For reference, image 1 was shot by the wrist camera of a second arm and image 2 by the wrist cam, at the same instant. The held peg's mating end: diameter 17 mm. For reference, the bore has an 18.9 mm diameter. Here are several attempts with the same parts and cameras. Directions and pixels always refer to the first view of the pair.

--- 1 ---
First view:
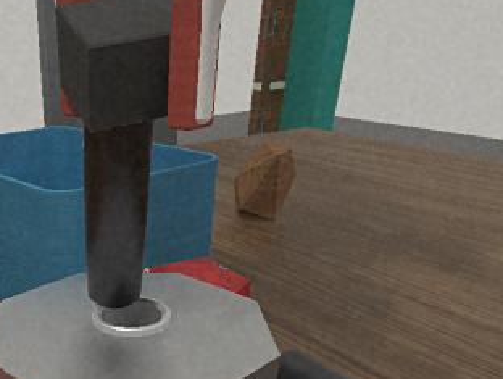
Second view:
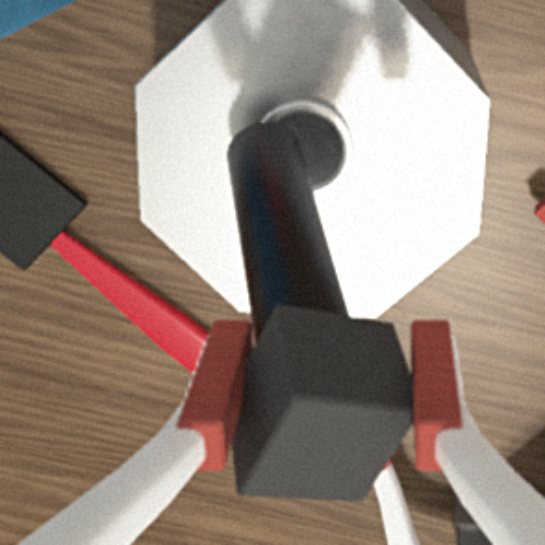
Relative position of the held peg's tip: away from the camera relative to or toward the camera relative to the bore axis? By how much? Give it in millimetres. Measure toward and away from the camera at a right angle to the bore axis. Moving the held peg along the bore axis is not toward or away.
away, 6.9 mm
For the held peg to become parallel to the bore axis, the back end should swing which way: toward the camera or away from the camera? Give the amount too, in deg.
away, 21°

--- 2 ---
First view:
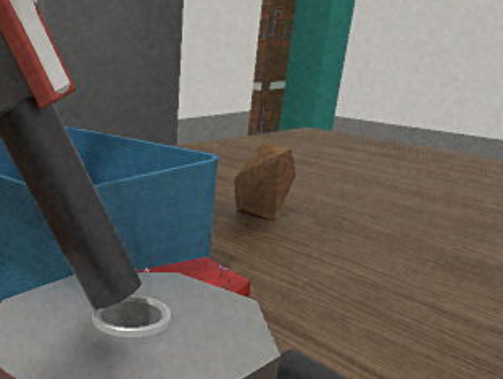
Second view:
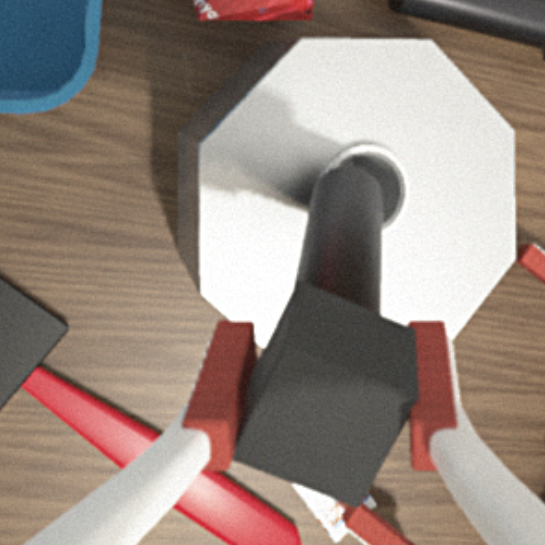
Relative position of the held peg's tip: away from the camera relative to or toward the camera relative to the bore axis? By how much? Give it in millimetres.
away, 4.2 mm
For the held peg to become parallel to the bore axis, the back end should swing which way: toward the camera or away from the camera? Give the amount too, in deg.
toward, 4°

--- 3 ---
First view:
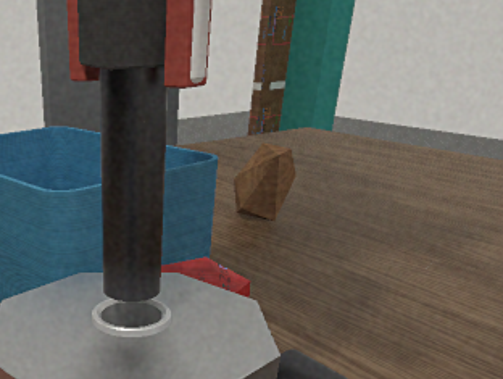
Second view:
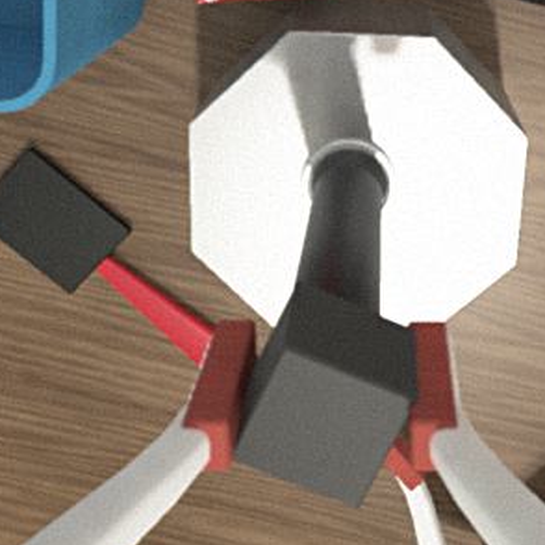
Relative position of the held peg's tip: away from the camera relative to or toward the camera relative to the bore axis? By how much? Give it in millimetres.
0.0 mm
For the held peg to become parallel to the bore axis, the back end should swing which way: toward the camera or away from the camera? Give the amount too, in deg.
0°
